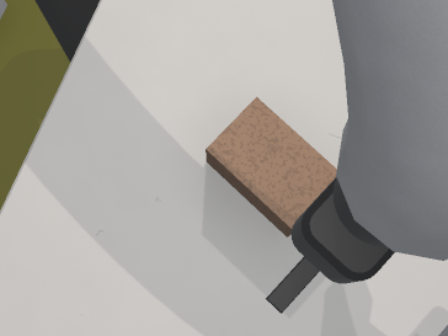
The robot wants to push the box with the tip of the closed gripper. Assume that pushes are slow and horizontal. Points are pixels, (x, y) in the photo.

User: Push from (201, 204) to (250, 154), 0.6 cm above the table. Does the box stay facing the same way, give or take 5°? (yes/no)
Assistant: no
